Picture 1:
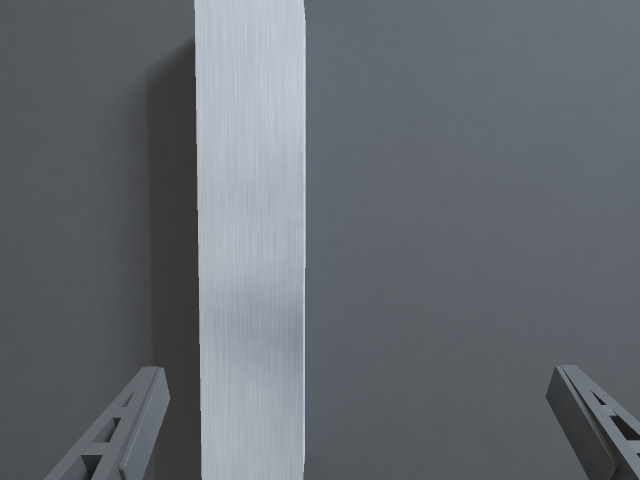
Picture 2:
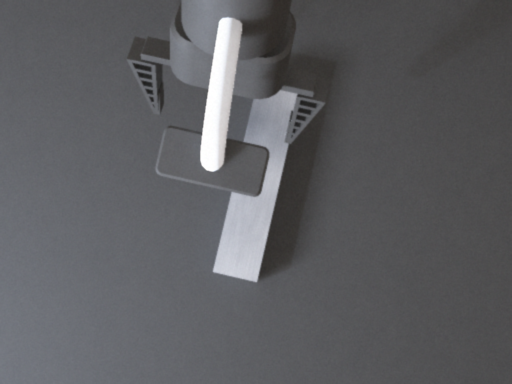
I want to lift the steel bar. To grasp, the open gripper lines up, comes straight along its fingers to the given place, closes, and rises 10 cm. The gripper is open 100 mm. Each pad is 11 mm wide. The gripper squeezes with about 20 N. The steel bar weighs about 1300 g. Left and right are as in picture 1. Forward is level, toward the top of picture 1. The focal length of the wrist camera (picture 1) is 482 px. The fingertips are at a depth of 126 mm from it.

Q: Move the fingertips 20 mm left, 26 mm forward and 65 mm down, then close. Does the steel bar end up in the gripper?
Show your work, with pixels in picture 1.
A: Open fingertips: (165, 256) and (421, 255)
Their height above the table: 11 mm
Way in: clear.
The fingers overlap it by 17 mm from their tips.
Width at the pads: 38 mm
Once gripped, the pads press on it head-on.
Weight: about 1300 g
Center of mass: (255, 248)
The pads can hold that.
Answer: Yes.
